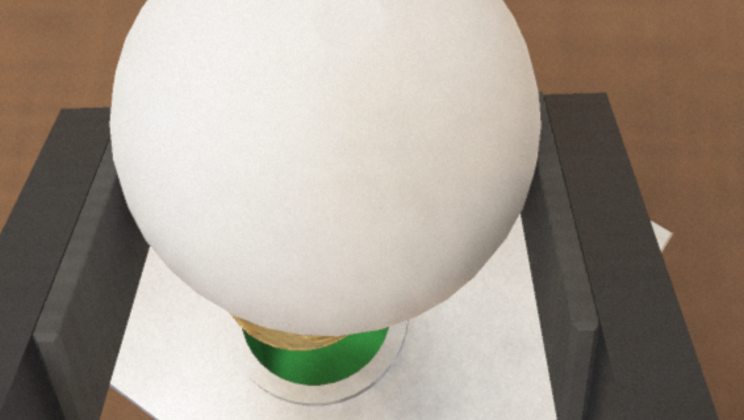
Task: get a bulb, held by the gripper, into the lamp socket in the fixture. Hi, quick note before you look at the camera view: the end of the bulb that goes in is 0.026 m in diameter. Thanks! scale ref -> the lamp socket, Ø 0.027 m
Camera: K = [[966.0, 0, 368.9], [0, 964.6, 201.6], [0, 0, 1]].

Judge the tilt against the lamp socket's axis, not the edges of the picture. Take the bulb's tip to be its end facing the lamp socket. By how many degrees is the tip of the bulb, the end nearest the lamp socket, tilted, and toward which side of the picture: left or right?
9° to the left
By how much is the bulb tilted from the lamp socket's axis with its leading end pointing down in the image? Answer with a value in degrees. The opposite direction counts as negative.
0
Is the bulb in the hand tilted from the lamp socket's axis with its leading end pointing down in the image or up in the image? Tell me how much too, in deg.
0 deg
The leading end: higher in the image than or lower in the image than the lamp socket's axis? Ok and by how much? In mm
0 mm
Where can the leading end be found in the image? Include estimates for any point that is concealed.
(299, 270)
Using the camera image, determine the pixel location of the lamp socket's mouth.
(315, 309)
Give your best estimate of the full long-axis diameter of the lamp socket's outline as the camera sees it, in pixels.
152
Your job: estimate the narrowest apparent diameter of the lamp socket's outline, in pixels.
146
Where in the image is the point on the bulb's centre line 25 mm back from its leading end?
(309, 216)
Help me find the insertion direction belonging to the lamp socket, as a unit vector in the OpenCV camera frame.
[0.04, 0.34, 0.94]
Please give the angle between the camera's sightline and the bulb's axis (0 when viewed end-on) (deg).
16
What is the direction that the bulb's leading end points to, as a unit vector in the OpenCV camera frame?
[-0.12, 0.34, 0.93]
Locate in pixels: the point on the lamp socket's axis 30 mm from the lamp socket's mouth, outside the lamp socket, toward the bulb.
(296, 262)
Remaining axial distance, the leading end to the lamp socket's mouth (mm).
Can't tell exactly when looking along the axis: probably 11 to 29 mm. A side view would help.
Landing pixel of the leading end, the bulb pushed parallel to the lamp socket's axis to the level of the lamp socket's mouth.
(315, 311)
